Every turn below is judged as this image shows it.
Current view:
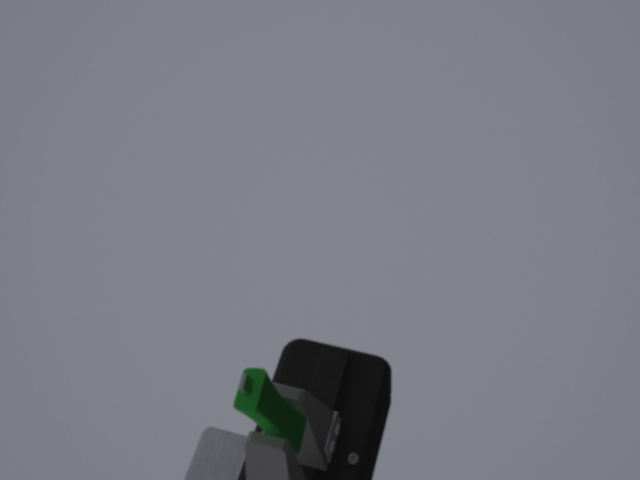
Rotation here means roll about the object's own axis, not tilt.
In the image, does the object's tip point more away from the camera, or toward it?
toward
